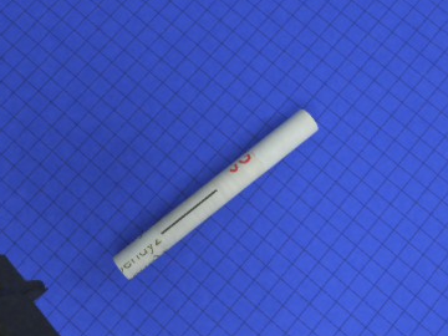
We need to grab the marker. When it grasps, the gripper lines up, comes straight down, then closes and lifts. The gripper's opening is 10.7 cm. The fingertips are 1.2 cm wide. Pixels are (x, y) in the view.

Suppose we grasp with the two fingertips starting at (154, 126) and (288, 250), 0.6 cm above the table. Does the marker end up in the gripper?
Yes.
